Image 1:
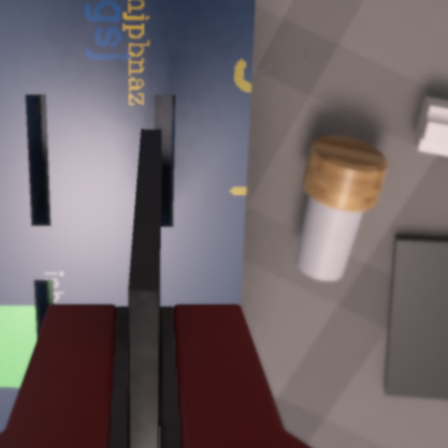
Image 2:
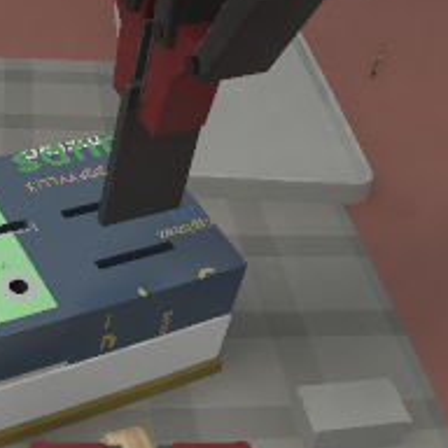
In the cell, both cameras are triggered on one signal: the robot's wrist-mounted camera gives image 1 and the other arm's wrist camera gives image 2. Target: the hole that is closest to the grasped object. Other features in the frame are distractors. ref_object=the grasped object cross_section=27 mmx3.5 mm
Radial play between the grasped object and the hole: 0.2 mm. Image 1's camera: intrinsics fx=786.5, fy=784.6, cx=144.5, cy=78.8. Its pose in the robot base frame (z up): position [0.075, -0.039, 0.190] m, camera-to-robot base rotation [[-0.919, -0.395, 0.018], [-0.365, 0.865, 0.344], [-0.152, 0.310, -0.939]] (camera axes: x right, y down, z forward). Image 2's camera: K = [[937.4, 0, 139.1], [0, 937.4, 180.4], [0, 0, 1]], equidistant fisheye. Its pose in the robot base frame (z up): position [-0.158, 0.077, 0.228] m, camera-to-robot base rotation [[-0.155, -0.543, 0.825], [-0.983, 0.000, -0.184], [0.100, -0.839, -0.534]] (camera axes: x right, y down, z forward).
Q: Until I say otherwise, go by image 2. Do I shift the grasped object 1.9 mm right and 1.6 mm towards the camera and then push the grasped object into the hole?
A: Yes. It's already straight, so go ahead.
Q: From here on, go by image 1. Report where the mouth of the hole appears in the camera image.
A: [164, 162]
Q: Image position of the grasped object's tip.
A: [151, 201]
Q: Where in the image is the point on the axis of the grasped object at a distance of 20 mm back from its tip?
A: [148, 262]
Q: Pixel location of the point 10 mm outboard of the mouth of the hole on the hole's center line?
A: [164, 186]
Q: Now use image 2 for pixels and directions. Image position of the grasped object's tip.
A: [138, 214]
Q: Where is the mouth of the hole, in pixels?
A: [135, 255]
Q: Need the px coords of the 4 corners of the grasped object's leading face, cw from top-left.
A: [96, 219], [173, 201], [179, 208], [102, 227]
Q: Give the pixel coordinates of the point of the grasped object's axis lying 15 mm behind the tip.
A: [147, 175]
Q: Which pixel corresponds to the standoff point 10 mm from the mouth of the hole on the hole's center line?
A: [141, 231]
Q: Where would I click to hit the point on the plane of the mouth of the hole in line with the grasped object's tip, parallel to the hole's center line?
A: [130, 250]
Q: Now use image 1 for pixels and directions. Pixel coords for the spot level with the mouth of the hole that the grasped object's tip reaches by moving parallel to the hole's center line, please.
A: [151, 165]
